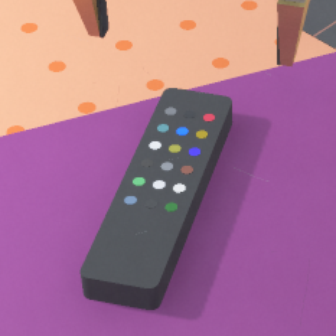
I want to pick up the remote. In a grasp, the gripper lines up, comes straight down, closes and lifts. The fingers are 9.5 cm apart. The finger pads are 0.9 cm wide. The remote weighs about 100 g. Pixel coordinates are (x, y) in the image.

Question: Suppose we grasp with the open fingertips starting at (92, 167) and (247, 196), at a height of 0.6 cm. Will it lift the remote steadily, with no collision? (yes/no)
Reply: yes
